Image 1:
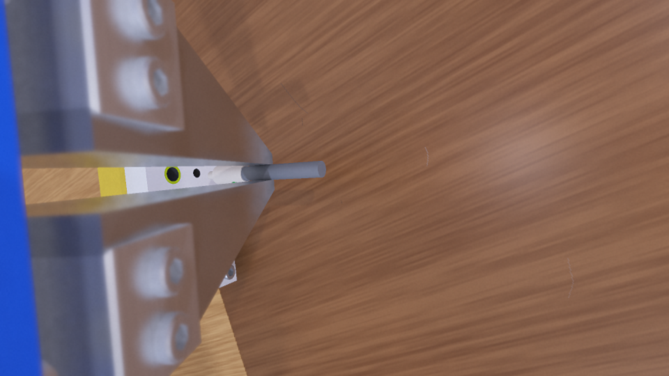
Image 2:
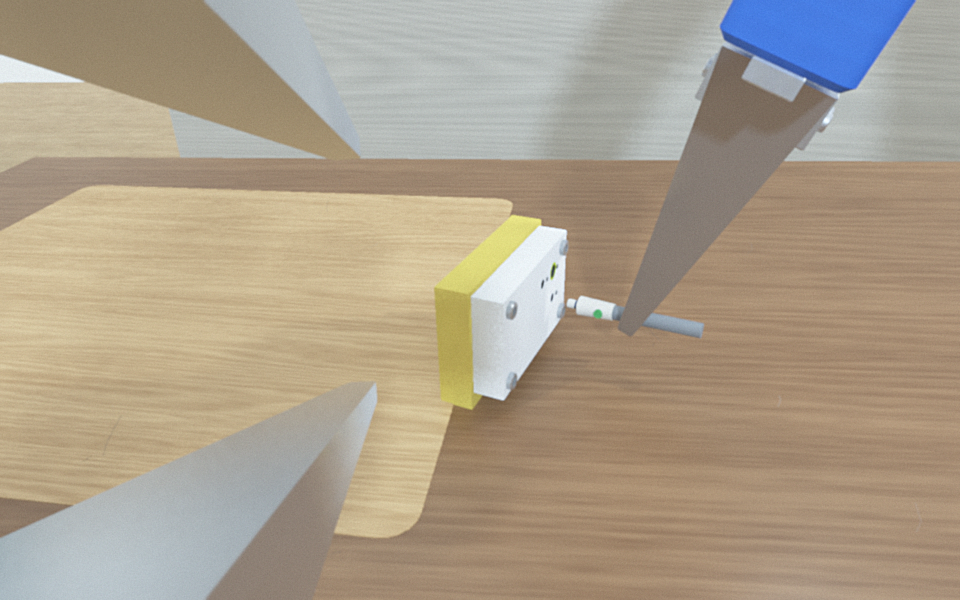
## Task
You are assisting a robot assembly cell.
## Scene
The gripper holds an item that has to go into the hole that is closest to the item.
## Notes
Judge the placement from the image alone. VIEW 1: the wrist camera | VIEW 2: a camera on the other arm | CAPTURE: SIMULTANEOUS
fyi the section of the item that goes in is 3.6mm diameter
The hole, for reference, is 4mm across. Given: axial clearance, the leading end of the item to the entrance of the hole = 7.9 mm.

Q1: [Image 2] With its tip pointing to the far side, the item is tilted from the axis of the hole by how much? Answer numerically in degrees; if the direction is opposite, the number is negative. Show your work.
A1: If it were straight, the item would be seen about 75° from end-on
It's seen about 73° from end-on
Its rear end leans 75 - 73 = 2° to the near side, so its tip points to the far side
Answer: 2
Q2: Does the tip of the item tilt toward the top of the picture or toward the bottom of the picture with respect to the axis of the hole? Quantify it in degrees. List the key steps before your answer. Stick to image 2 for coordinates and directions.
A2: Tip at (568, 303)
50 mm back along its center line: (690, 328)
If it were straight, that would be at (691, 327)
The difference has a component of 1.3 px toward the bottom of the picture
At about 2.58 px/mm, that's 1.3 / 2.58 = 0.5 mm
Its rear end leans asin(0.5 / 50) = 1° that way, so its tip points toward the top of the picture
Answer: up, 1°
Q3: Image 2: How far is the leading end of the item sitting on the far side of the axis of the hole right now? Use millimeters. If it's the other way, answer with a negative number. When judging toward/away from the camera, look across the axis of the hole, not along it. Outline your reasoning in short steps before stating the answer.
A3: Image 2: tip at (568, 303), hole at (552, 297)
Image 1: tip at (210, 175), hole at (196, 173)
Let g be the gap along the axis, d the offset away from image 2's camera, and s the offset downward in image 2
s ≈ 1.0 mm
In image 2 it looks 7.1 mm out along the axis: 0.96 g + 0.28 d = 7.1
In image 1 it looks 1.8 mm across the axis (down is positive): -0.83 d + 0.56 s = 1.8
Solving: g = 7.8 mm, d = -1.5 mm
Answer: -1.5
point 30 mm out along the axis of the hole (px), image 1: (251, 166)
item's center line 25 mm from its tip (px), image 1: (257, 172)
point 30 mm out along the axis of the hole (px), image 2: (622, 311)
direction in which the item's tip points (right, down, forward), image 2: [-0.89, -0.20, 0.42]
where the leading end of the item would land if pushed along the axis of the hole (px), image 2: (550, 299)
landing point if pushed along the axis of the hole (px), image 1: (197, 177)
